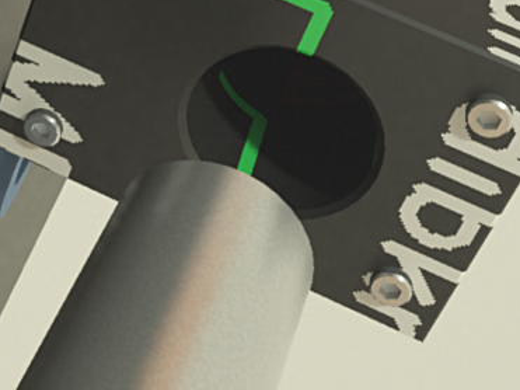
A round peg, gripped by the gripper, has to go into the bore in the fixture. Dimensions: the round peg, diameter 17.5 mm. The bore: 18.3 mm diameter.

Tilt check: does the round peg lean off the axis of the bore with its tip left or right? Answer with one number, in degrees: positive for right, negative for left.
+3
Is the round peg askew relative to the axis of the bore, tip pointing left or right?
right
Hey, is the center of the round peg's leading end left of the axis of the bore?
yes
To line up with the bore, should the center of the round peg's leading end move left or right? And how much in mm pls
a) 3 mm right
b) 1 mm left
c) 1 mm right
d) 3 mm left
a
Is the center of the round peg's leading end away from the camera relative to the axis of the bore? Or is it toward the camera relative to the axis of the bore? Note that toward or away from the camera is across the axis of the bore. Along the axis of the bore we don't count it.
away
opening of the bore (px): [278, 134]
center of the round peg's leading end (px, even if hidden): [217, 233]
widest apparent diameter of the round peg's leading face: 159 px
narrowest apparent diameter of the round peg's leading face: 119 px
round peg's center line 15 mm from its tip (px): [167, 350]
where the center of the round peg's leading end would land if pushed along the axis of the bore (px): [249, 135]
